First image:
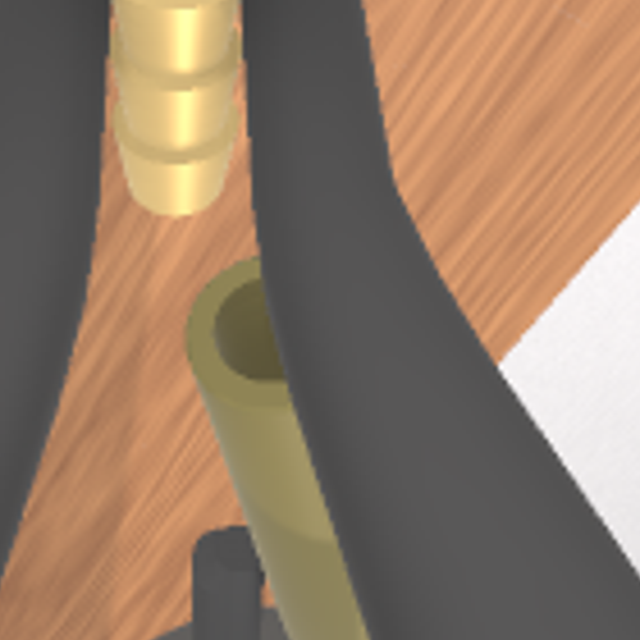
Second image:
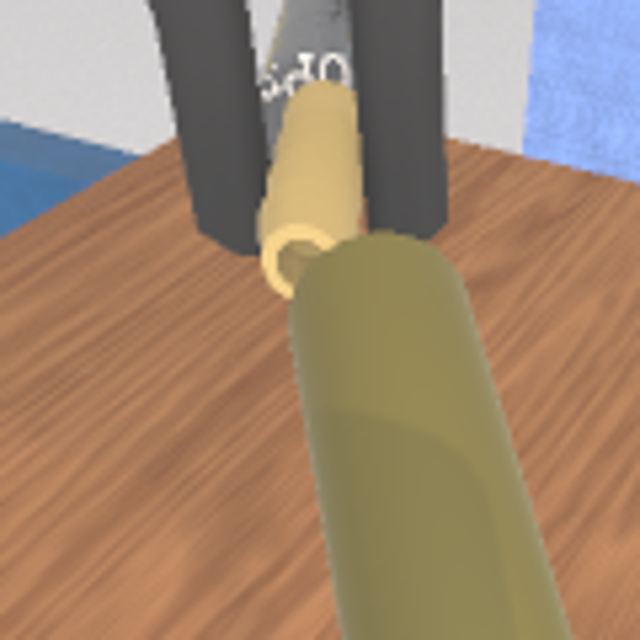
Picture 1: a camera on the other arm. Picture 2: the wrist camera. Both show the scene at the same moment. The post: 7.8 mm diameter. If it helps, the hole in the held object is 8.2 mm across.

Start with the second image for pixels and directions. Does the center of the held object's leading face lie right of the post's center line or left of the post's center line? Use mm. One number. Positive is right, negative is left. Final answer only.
6

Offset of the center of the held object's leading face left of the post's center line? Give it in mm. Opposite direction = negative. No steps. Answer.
-6

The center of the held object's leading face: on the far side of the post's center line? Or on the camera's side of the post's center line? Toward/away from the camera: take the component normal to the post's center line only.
camera's side

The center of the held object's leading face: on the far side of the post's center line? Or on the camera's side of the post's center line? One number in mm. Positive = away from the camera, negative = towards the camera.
-4

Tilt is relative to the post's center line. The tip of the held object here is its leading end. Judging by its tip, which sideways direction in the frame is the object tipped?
Left

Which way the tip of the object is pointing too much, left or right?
It points too much to the left.

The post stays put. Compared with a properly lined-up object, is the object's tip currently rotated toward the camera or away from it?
The tip is rotated 1.7° toward the camera.

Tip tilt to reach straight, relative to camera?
1.7° away from the camera.
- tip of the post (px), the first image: (175, 179)
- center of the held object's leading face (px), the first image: (271, 327)
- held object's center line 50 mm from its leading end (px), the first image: (340, 597)
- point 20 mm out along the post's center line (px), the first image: (175, 363)
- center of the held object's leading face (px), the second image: (378, 316)
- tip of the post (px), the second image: (302, 264)
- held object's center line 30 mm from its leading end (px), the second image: (454, 634)
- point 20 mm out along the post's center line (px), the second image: (273, 416)
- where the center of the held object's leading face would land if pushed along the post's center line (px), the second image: (388, 230)
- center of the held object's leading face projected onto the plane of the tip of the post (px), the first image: (282, 209)
